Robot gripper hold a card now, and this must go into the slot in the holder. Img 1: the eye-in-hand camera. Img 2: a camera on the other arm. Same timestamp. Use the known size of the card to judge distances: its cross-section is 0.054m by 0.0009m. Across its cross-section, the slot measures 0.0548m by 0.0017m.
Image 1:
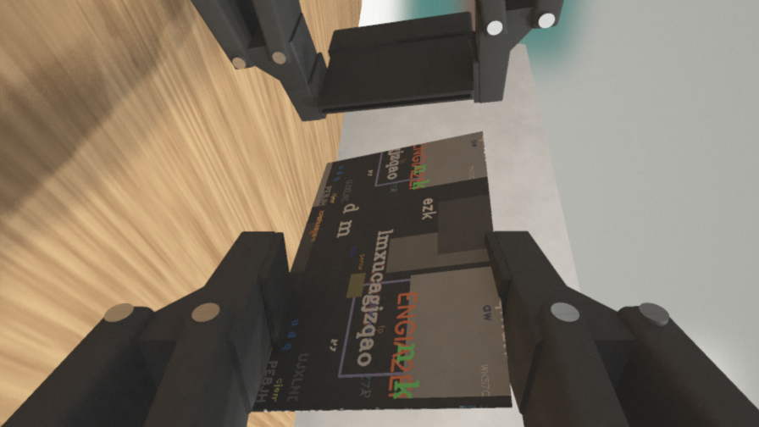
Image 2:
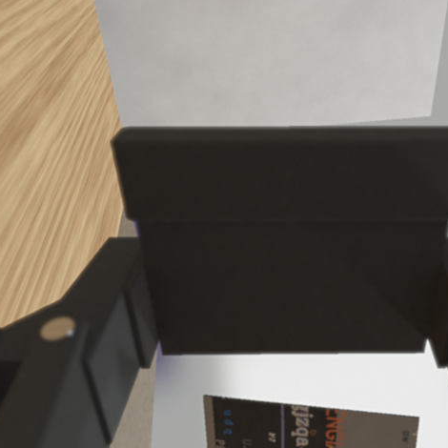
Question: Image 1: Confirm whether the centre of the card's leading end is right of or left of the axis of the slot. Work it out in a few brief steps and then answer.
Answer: Tip at (400, 148), slot at (393, 103)
Gap along the axis ≈ 21.8 mm
Pushed straight in, it lands at (404, 106)
Its miss has a component of 11.0 px right
Scale that way ≈ 2.75 px/mm
Offset = 11.0 / 2.75 = 4.0 mm
Answer: right

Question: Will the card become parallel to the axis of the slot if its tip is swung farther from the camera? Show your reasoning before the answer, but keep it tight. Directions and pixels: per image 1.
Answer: If it were straight, the card would be seen about 44° from end-on
It's seen about 35° from end-on
Its rear end leans 44 - 35 = 9° closer to the camera, so its tip points farther from the camera
Answer: no

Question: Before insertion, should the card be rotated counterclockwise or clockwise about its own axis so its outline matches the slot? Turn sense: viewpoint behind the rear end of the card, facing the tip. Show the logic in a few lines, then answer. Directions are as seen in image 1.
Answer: Across its tip, its midline runs from (331, 163) to (478, 132)
Matched to the slot, that would run from (327, 154) to (479, 142)
So it's rolled about 8° counterclockwise
Answer: clockwise

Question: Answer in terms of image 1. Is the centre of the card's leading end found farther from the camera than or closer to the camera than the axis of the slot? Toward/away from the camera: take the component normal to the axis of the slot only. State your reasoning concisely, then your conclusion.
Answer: Image 1: tip at (400, 148), slot at (393, 103)
Image 2: tip at (308, 405), slot at (293, 348)
Let g be the gap along the axis, d the offset away from image 1's camera, and s the offset to the right in image 1
s ≈ 4.0 mm
In image 1 it looks 14.3 mm out along the axis: 0.63 g + 0.78 d - 0.02 s = 14.3
In image 2 it looks 13.6 mm out along the axis: 0.68 g - 0.71 d - 0.17 s = 13.6
Solving: g = 21.8 mm, d = 0.8 mm
Answer: farther

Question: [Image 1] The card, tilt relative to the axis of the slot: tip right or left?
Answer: right

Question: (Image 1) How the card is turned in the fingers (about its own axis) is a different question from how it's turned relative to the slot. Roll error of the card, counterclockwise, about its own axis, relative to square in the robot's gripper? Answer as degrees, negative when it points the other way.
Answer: +18
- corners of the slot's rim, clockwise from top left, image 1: (322, 108), (468, 93), (468, 97), (323, 112)
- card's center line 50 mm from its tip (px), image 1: (385, 263)
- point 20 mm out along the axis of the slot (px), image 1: (389, 142)
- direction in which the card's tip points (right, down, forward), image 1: [0.12, -0.68, 0.72]
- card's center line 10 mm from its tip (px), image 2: (308, 436)
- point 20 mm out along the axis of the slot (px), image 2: (293, 407)
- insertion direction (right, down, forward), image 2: [0.00, -0.86, -0.51]
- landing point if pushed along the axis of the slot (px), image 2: (310, 342)
